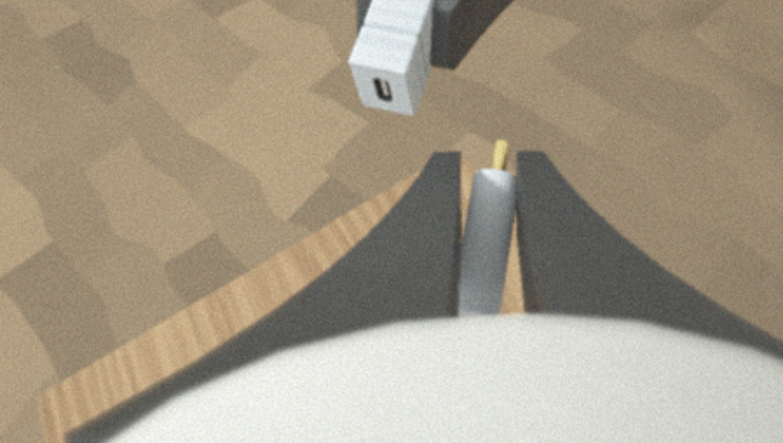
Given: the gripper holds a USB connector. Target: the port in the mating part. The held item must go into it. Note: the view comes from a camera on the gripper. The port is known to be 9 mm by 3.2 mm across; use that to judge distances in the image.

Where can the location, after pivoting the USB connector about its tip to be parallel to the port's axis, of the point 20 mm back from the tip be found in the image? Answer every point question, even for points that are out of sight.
(474, 250)

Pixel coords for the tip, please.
(502, 148)

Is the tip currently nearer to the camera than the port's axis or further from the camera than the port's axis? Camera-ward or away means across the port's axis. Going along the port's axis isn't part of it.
nearer

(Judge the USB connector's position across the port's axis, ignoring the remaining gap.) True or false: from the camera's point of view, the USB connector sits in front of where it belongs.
True

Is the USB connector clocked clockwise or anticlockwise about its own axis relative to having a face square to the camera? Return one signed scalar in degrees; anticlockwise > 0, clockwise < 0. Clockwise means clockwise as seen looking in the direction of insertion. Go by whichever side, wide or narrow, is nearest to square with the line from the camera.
+3

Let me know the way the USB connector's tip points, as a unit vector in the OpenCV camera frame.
[0.16, -0.87, 0.47]

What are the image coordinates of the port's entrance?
(383, 90)

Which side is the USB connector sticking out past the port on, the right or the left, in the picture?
right

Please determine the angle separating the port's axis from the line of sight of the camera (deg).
64°

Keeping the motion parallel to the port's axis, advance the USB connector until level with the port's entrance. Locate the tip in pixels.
(510, 118)

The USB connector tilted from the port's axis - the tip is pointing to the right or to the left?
left

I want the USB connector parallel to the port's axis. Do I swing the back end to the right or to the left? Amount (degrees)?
left, 5°

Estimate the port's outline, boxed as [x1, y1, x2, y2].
[372, 77, 392, 101]

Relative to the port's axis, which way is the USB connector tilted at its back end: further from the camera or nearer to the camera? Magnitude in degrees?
0°

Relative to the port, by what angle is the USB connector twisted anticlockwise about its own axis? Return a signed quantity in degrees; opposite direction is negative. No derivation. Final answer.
-2

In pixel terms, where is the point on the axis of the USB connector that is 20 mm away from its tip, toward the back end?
(485, 253)
